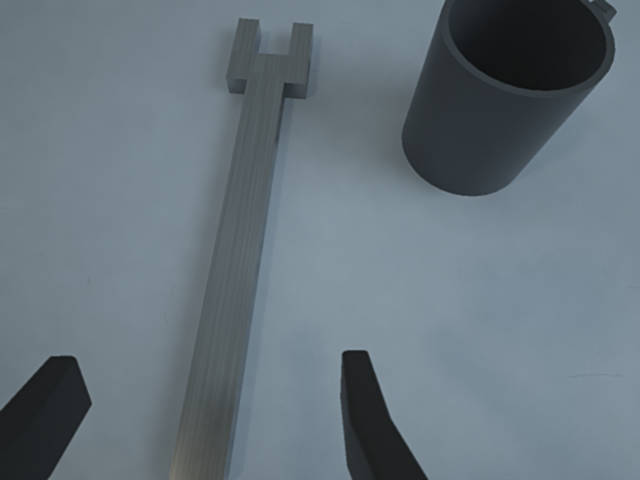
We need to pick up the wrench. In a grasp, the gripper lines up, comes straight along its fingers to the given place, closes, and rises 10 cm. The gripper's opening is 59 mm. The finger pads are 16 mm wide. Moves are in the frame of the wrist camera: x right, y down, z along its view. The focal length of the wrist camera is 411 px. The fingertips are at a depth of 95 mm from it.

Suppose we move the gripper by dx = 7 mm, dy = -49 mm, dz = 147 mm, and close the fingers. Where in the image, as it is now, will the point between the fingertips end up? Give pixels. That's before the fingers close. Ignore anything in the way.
[289, 212]

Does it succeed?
No.

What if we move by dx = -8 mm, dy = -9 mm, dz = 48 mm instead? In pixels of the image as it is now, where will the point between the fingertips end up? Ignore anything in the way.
[227, 306]

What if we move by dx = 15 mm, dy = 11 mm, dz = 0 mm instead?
[279, 428]
